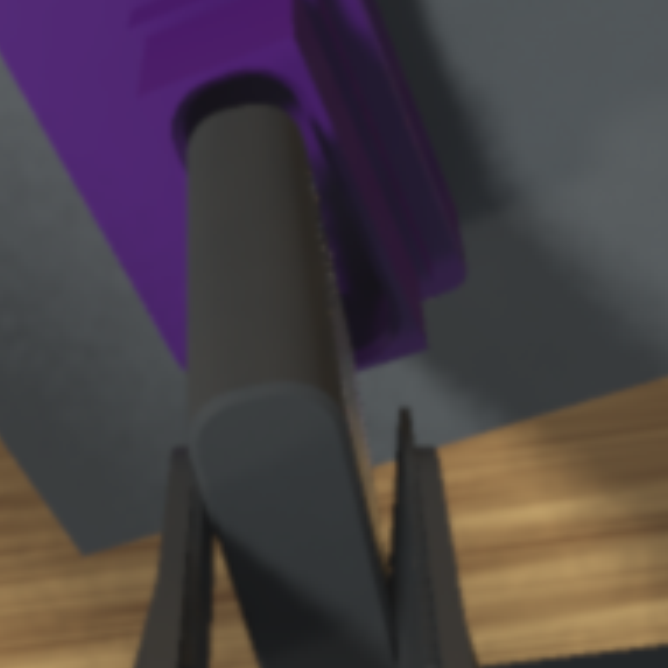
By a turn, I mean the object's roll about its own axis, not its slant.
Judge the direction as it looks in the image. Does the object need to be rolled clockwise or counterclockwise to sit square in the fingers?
Clockwise
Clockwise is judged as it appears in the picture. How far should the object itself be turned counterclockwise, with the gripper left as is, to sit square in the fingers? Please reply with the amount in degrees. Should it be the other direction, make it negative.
-12.3
